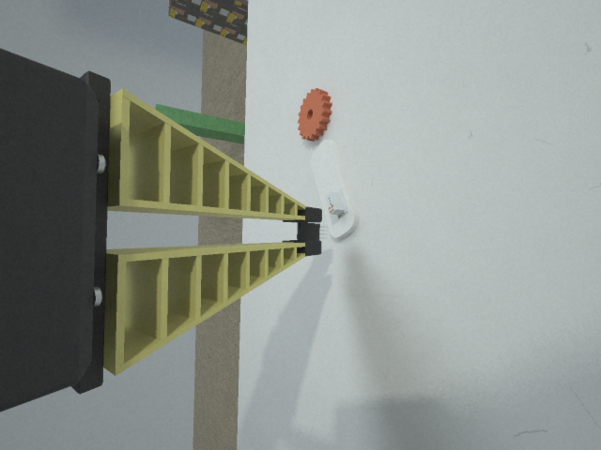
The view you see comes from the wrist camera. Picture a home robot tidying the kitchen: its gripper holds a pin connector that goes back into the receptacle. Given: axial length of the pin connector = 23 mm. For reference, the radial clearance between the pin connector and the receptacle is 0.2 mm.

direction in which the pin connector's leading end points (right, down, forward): [0.85, 0.06, 0.52]
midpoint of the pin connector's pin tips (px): (327, 232)
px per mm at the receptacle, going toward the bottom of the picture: 1.4
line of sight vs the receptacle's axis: 52.9°
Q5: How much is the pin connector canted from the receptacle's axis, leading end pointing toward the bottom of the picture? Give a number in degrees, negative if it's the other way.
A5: 2.1
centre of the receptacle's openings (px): (330, 202)
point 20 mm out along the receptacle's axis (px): (306, 201)
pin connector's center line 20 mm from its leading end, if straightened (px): (302, 232)
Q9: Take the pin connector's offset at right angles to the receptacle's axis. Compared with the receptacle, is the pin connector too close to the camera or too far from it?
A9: Too close
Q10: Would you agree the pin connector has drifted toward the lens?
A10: Yes
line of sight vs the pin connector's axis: 53.0°
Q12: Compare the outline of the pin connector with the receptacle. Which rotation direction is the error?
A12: Clockwise
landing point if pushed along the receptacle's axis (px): (335, 232)
